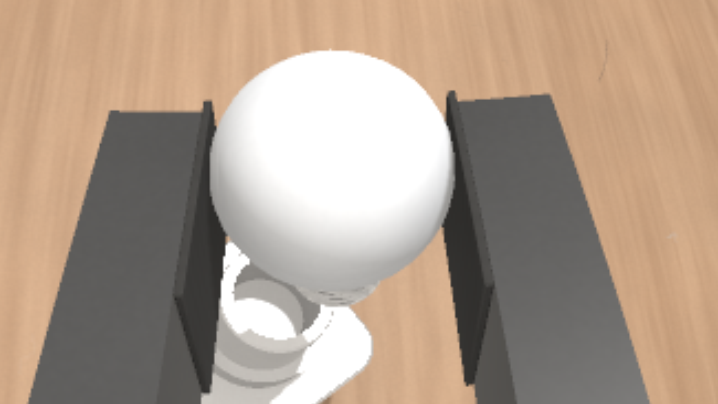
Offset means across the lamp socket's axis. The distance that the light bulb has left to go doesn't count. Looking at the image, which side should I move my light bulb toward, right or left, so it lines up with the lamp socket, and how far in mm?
Left, 2.8 mm

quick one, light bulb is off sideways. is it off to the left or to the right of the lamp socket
to the right

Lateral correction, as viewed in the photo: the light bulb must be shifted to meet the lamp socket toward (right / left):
Left

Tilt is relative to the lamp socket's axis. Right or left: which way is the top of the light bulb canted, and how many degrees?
Left, 16 degrees

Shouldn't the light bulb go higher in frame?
Yes
